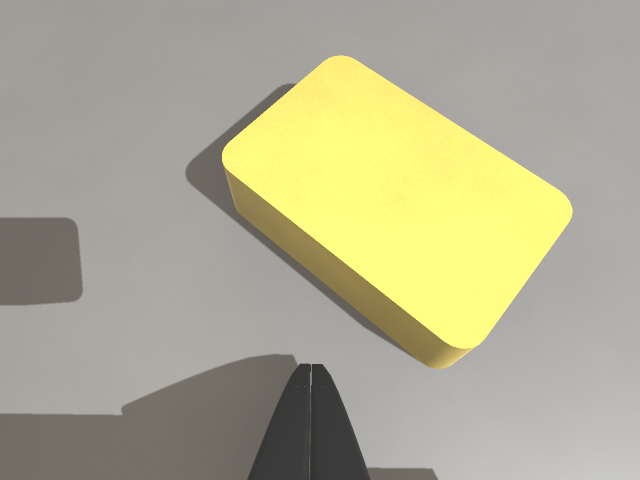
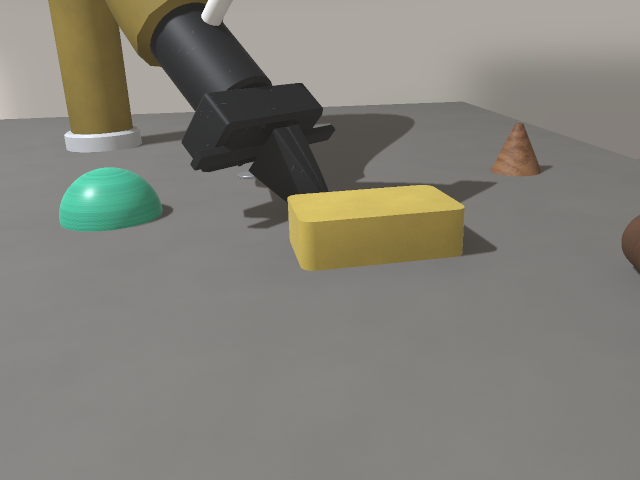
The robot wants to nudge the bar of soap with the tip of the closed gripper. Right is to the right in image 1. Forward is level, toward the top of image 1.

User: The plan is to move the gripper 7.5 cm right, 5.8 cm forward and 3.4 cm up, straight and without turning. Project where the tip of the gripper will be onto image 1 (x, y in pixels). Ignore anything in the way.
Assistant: [587, 148]

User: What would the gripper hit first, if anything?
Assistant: The bar of soap

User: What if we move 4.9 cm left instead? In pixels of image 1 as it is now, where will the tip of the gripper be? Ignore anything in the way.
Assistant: [134, 386]
